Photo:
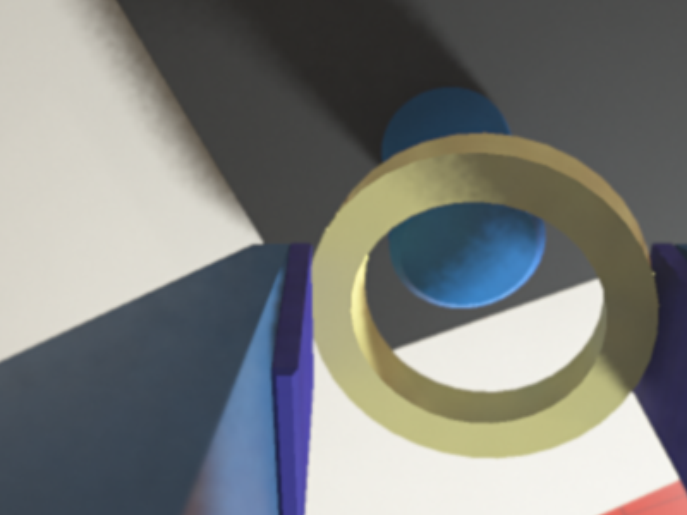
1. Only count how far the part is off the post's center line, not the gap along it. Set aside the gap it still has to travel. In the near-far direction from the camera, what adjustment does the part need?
Move it nearer the camera.
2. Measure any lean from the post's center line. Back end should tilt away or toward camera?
away
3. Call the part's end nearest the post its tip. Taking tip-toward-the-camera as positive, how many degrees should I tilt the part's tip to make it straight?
10 degrees
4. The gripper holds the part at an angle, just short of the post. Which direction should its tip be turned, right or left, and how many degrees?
Left, 10 degrees
